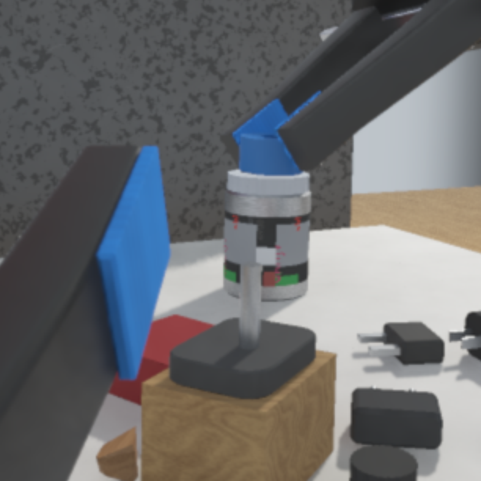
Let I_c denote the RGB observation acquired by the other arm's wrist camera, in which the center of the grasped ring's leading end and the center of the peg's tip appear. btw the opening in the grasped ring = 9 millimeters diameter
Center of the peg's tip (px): [251, 264]
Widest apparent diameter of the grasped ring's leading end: 64 px
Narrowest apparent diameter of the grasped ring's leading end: 10 px
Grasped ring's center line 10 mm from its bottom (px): [272, 145]
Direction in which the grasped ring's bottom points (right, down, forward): [-0.06, 0.99, 0.12]
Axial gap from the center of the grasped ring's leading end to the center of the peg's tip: 37.9 mm
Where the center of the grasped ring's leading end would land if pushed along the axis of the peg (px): [268, 267]
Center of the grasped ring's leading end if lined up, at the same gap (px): [253, 169]
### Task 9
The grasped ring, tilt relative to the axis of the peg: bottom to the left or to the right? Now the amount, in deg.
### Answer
1.5 degrees left
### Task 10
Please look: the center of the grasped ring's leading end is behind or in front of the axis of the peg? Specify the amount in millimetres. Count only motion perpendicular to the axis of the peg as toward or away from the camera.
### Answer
Unclear from this view: somewhere between 10.0 mm in front and 1.0 mm behind. A closer look or another angle would help.
